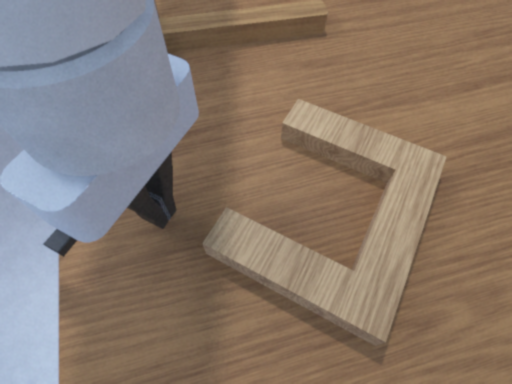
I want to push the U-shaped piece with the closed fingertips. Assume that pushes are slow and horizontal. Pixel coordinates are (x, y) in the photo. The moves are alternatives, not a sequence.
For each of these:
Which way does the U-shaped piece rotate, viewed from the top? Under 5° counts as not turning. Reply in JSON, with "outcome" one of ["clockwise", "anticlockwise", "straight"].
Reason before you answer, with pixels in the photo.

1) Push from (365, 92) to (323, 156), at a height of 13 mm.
Center of mass: (346, 210)
Looking along the push, its line passes 32 mm right of the center of mass.
Pushing on the right turns it counterclockwise.
Answer: {"outcome": "anticlockwise"}

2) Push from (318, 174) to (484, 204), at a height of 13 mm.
Center of mass: (346, 210)
Looking along the push, its line passes 22 mm left of the center of mass.
Pushing on the left turns it clockwise.
Answer: {"outcome": "clockwise"}

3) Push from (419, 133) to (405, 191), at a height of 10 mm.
Center of mass: (346, 210)
Looking along the push, its line passes 34 mm left of the center of mass.
Pushing on the left turns it clockwise.
Answer: {"outcome": "clockwise"}
